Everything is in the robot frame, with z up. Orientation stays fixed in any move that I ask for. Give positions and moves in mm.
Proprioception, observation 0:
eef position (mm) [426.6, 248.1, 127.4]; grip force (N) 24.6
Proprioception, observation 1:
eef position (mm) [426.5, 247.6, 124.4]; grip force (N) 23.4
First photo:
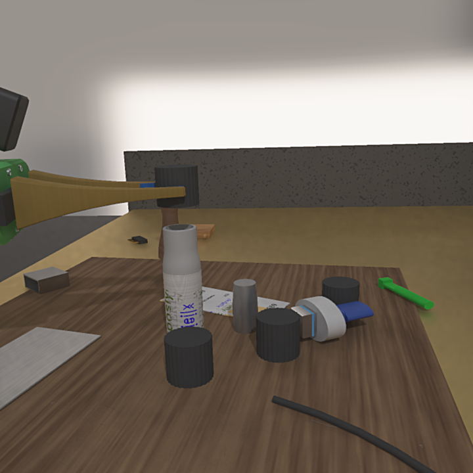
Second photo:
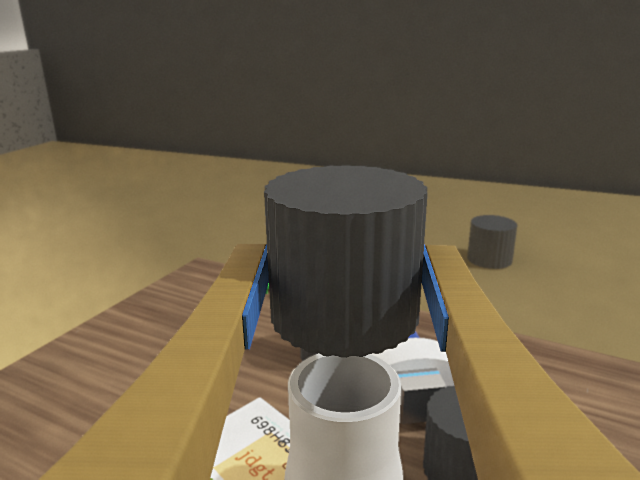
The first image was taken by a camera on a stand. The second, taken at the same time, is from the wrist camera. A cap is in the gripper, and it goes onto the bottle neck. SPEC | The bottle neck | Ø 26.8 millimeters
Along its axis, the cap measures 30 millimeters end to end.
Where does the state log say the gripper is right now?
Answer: [426.5, 247.6, 124.4]
